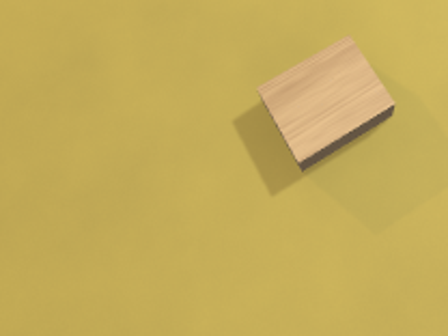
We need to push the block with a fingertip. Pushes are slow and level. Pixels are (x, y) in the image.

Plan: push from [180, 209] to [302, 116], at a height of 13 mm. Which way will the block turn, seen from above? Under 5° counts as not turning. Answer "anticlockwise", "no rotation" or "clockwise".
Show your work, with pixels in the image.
In the image, it goes mostly right.
The center of mass is at [326, 102]. Projected to the push's height, it's at [325, 98].
The push's line passes through the center of mass.
Pushing right, through the center of mass, slides it with almost no turn.
Answer: no rotation
